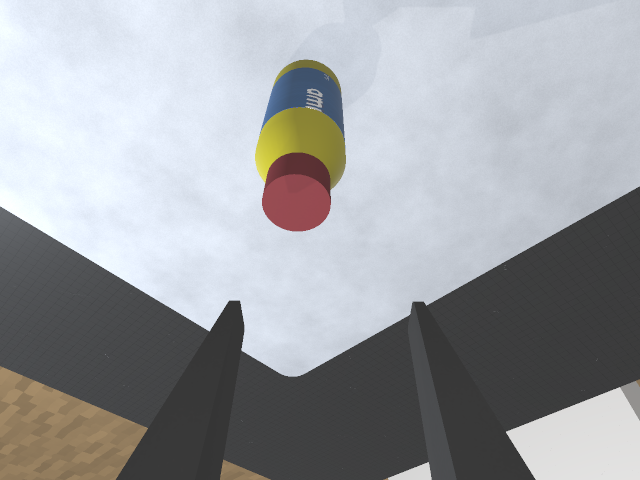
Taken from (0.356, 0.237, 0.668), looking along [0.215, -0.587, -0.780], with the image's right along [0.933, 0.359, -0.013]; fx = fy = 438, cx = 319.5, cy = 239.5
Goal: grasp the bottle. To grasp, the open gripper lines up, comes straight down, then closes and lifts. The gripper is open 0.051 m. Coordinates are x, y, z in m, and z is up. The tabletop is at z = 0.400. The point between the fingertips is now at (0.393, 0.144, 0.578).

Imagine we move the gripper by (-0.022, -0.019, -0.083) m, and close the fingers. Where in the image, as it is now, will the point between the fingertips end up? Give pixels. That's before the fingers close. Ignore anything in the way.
(266, 192)

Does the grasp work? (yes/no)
no
